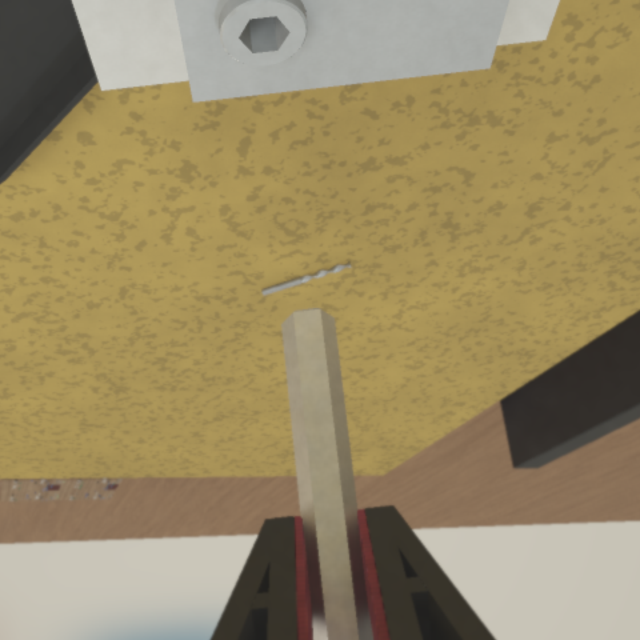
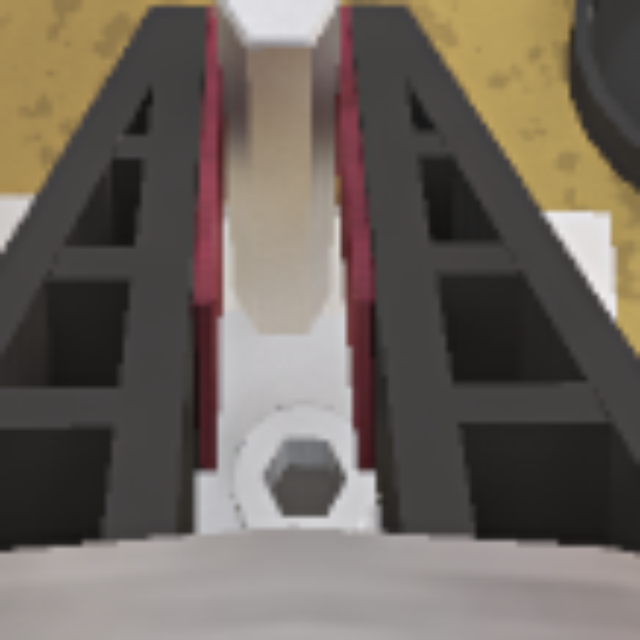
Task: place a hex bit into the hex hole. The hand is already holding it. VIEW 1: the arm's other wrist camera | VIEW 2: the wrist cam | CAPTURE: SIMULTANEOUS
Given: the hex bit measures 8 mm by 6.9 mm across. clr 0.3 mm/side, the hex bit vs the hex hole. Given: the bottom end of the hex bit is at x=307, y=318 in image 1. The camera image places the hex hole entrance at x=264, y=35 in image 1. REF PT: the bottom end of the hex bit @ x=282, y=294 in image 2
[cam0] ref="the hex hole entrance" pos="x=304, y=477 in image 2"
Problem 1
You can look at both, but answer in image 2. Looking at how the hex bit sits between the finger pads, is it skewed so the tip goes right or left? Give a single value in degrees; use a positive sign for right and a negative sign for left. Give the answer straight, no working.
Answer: 0
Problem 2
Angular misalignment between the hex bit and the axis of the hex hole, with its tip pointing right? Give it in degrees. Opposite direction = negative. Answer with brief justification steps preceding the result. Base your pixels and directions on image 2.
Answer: Tip at x=282, y=294
50 mm back along its center line: x=278, y=23
If it were straight, that would be at x=262, y=21
The difference has a component of 15.8 px right
At about 15.61 px/mm, that's 15.8 / 15.61 = 1.0 mm
Its tail end leans asin(1.0 / 50) = 1° that way, so its tip points left
=> -1
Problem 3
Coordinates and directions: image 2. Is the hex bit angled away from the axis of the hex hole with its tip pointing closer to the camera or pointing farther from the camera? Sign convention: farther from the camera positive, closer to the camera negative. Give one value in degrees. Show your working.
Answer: If it were straight, the hex bit would be seen about 19° from end-on
It's seen about 19° from end-on
Its tail end leans 19 - 19 = 0°
=> 0
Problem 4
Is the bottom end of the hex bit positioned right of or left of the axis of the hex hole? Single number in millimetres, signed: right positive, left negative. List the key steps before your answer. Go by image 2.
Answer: Tip at x=282, y=294, hex hole at x=304, y=477
Gap along the axis ≈ 52.5 mm
Pushed straight in, it lands at x=295, y=477
Its miss has a component of 8.9 px left
Scale that way ≈ 9.95 px/mm
Offset = 8.9 / 9.95 = 0.9 mm
=> -0.9
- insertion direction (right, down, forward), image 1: [-0.11, -0.95, 0.29]
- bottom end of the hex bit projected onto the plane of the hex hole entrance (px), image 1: x=269, y=34
